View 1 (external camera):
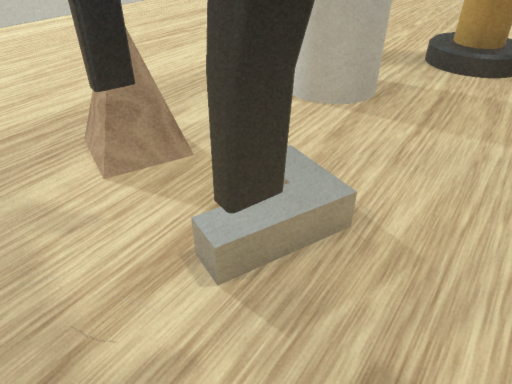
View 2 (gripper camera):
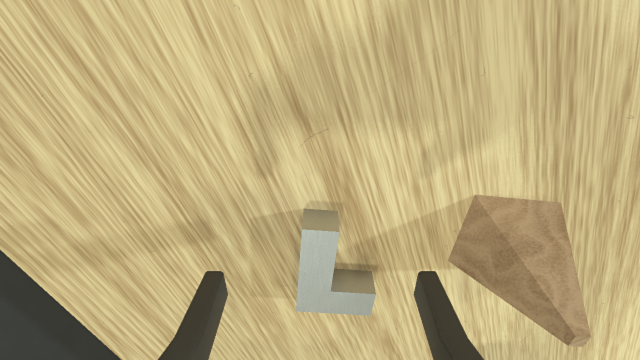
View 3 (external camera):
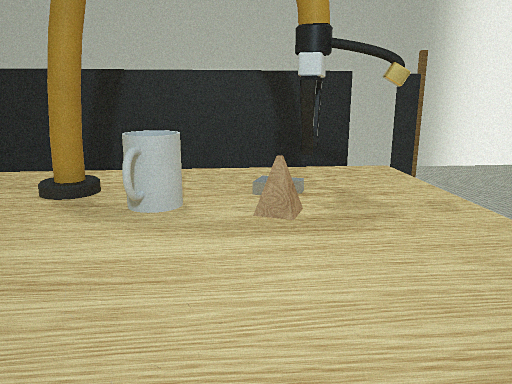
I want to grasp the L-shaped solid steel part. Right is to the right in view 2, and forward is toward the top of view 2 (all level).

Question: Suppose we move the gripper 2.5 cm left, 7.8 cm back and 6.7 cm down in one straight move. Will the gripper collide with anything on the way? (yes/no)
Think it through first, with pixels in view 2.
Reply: Path of the gripper's tip: [320, 284] to [286, 287]
Height above the table: 6.8 cm to 0.1 cm
After 7.6 cm, a finger hits the L-shaped solid steel part at [356, 293].
Answer: yes

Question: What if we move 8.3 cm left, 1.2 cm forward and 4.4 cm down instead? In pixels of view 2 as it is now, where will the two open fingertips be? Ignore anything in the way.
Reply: [85, 202] and [240, 202]

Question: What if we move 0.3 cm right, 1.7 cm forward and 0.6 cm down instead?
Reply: [230, 245] and [424, 245]
